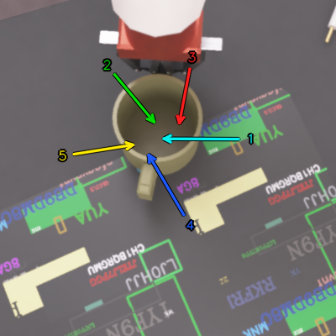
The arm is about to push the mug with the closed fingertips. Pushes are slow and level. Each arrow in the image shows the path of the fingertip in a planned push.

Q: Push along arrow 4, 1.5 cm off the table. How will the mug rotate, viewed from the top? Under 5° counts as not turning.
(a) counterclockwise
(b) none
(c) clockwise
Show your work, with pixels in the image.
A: The push goes from (183, 214) to (148, 155).
In the image, it goes mostly up.
The center of mass is at (157, 134). Projected to the push's height, it's at (158, 139).
The push's line passes left of the center of mass.
Pushing up, left of the center of mass, turns it clockwise.
Answer: c
